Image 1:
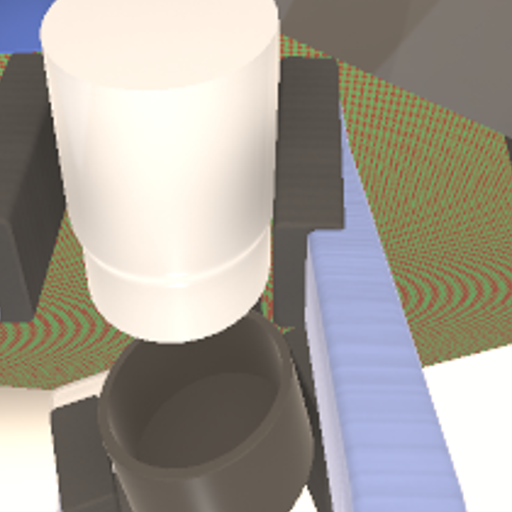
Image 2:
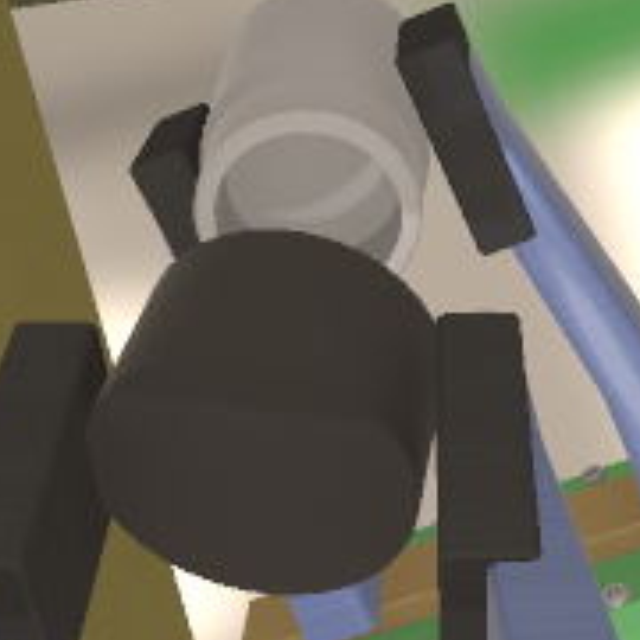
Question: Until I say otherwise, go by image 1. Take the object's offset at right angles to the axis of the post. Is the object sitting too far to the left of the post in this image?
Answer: No
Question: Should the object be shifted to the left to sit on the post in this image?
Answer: Yes
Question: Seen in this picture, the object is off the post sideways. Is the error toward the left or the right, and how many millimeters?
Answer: Toward the right, 1.2 mm
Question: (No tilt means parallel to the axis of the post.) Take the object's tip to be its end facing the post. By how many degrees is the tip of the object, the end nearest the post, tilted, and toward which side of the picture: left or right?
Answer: 11° to the left
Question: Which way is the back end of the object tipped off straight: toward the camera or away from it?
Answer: The back end is tipped toward the camera.
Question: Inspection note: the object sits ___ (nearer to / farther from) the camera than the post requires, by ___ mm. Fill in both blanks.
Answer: Nearer to, 4.5 mm
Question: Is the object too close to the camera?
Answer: Yes.
